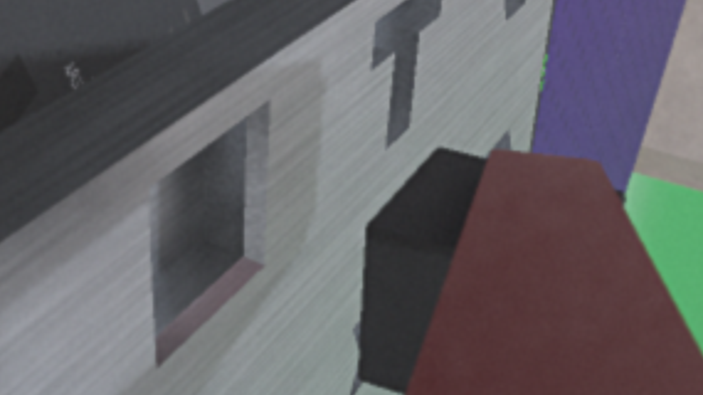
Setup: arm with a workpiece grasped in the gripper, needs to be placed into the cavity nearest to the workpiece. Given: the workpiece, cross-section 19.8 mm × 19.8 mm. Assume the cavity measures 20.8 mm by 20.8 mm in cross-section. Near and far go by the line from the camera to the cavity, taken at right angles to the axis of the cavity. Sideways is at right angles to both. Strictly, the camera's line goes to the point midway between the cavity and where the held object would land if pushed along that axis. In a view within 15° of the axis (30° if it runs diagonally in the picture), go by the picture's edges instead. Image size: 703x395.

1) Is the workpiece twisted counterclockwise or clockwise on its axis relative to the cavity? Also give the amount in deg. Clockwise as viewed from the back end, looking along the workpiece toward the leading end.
2° clockwise

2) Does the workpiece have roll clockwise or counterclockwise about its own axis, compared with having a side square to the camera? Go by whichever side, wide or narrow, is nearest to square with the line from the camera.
Counterclockwise

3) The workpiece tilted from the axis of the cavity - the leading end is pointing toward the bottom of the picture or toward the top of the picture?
Down

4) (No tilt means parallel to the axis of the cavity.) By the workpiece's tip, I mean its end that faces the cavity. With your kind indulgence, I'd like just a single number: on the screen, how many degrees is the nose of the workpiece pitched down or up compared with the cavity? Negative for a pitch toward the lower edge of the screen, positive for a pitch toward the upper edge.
-3°
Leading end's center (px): (396, 260)
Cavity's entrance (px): (213, 231)
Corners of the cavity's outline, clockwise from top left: (160, 196), (261, 119), (257, 261), (165, 347)
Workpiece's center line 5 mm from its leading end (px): (438, 272)
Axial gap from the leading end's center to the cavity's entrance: 23 mm
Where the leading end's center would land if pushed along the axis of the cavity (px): (221, 196)
